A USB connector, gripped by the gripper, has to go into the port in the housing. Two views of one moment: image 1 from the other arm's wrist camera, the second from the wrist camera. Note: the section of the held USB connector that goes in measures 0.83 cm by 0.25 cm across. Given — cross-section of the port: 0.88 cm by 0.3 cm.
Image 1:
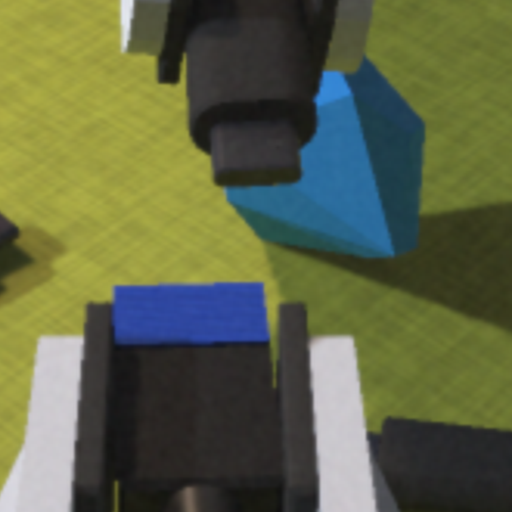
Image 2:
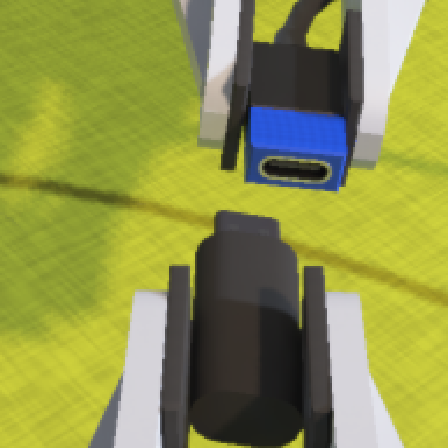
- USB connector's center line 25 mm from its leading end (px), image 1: (244, 18)
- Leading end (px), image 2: (246, 220)
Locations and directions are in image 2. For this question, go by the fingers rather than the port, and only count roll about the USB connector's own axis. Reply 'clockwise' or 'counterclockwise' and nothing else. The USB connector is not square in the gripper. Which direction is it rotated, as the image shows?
clockwise
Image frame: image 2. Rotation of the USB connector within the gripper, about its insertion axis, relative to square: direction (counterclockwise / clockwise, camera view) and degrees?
clockwise, 11°
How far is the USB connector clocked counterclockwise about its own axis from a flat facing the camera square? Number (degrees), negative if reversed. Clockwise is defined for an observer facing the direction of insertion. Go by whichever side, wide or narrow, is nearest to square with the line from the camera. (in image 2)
-11
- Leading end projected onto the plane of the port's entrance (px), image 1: (269, 278)
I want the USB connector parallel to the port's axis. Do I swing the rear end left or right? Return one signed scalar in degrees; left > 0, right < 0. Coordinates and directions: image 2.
0
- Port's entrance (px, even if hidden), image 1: (188, 312)
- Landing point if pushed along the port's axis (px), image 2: (246, 144)
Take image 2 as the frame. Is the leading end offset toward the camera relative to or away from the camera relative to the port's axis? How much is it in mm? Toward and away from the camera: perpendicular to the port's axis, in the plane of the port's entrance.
Toward, 4.5 mm
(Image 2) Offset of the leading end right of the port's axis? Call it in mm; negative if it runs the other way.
-6.3
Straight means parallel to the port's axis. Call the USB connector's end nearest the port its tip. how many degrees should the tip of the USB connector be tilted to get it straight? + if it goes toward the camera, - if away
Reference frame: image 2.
+5°
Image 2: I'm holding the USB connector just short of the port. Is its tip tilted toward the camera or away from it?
Away from the camera.
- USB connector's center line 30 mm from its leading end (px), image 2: (246, 396)
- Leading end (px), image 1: (257, 178)
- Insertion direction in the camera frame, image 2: [0.02, -0.57, 0.82]
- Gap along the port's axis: 14.7 mm
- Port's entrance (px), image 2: (295, 169)
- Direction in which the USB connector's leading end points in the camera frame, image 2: [0.03, -0.50, 0.86]
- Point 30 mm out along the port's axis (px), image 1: (175, 117)
